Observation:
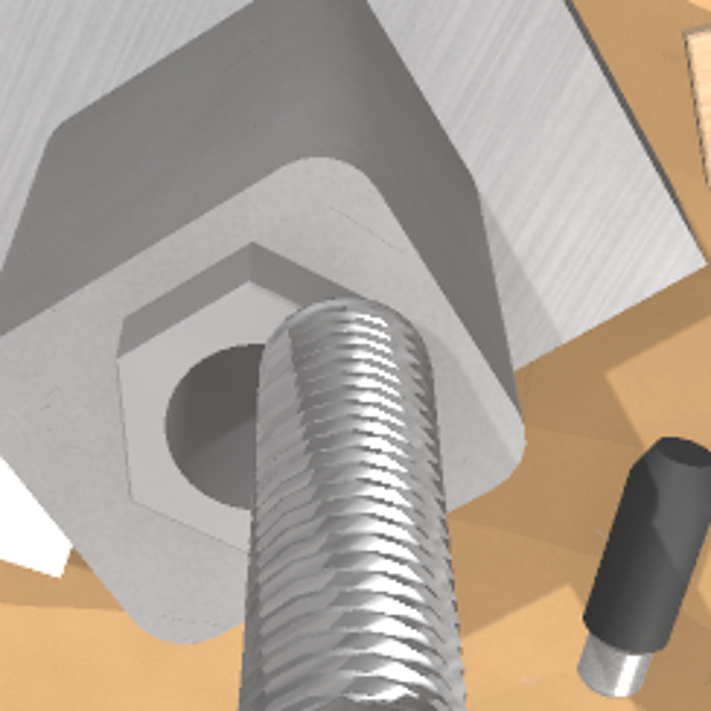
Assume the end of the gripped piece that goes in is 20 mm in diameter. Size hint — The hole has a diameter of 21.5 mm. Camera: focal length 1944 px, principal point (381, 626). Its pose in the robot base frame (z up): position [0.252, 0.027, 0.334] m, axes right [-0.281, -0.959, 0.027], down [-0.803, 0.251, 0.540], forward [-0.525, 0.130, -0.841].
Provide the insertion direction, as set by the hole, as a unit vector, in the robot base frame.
[0.00, 0.00, -1.00]
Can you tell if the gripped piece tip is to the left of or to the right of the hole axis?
Right
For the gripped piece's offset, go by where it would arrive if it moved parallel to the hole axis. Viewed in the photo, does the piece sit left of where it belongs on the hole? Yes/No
No
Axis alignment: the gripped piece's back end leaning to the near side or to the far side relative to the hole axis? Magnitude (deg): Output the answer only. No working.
1 deg to the far side
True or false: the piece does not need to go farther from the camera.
False
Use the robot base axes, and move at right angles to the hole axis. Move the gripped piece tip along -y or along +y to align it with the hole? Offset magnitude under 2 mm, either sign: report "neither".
+y
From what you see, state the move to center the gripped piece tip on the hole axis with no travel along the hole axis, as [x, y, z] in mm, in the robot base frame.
[-4.0, 11.9, 0.0]
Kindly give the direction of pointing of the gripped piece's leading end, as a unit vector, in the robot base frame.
[0.01, -0.01, -1.00]
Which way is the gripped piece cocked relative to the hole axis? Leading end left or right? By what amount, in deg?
0 deg
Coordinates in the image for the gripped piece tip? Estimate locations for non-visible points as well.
(346, 372)
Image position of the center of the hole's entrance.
(258, 429)
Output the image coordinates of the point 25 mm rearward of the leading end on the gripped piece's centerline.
(348, 480)
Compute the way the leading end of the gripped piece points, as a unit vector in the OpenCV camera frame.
[-0.02, -0.55, 0.83]
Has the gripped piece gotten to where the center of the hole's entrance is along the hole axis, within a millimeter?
Yes
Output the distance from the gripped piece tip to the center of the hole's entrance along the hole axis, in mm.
0.3
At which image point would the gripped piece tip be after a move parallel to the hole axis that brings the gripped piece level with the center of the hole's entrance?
(346, 371)
